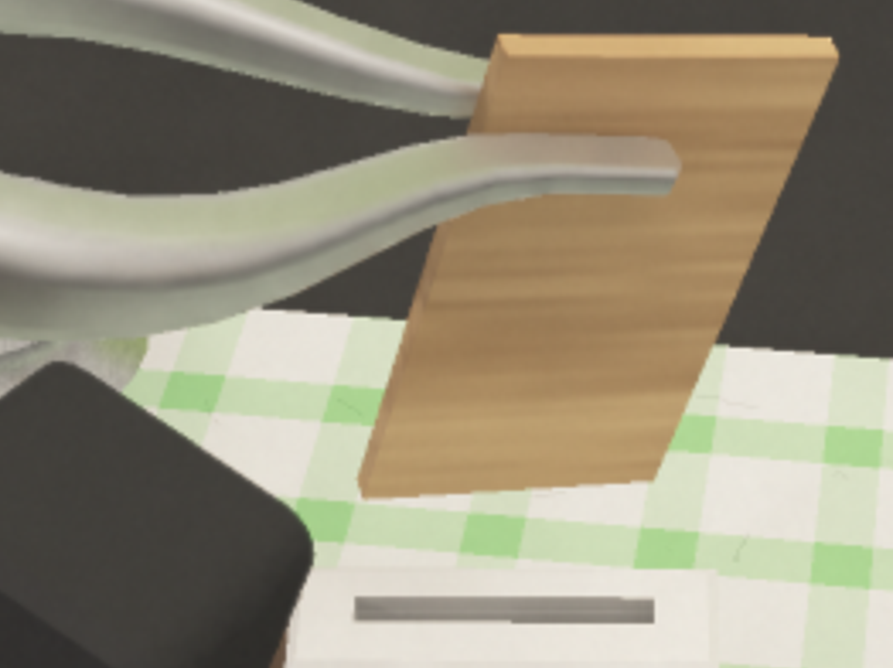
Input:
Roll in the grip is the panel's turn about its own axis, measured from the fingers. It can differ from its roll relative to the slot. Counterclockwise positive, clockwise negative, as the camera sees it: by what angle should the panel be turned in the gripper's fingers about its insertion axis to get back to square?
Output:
7°
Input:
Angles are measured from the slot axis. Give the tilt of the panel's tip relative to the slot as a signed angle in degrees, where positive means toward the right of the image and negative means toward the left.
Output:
-16°
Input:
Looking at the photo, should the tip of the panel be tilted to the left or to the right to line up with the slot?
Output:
To the right.
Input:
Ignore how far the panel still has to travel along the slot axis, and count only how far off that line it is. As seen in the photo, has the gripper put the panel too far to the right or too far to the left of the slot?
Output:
It has put it too far to the right.
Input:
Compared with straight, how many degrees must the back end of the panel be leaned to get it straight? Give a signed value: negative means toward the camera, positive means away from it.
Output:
-3°
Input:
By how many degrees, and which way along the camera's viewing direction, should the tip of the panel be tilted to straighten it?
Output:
3° away from the camera
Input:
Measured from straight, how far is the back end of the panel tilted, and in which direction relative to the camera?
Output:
3°, away from the camera
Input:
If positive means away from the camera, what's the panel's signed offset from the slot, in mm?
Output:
+1.9 mm
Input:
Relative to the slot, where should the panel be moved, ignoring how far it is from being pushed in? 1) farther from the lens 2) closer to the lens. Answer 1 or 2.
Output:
2
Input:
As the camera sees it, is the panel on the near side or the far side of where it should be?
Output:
the far side
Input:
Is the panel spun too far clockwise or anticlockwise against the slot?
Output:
anticlockwise
